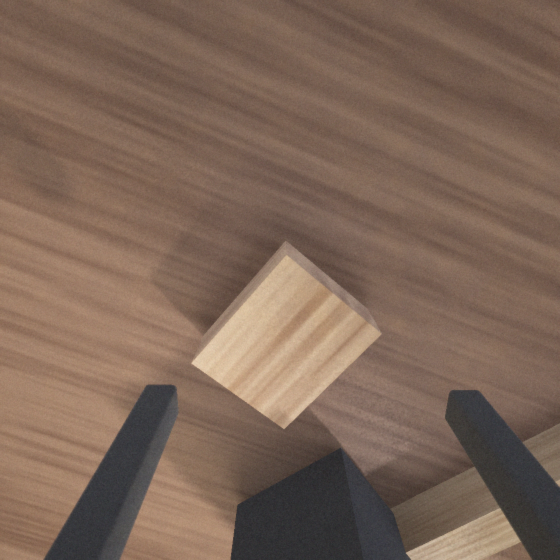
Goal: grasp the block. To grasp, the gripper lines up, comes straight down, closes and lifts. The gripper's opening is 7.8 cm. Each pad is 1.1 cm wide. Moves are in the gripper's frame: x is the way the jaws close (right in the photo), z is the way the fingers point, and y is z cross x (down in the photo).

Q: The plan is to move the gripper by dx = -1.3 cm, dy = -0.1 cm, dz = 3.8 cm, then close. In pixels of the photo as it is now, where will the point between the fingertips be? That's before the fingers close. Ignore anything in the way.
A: (270, 339)

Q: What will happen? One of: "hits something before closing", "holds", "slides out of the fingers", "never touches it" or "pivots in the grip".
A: holds
